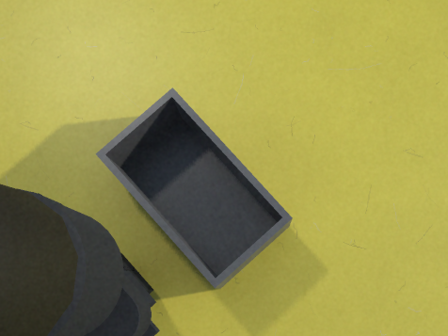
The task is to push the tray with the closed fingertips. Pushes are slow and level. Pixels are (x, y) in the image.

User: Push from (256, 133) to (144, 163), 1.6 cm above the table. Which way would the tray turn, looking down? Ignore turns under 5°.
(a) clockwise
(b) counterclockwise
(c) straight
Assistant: b
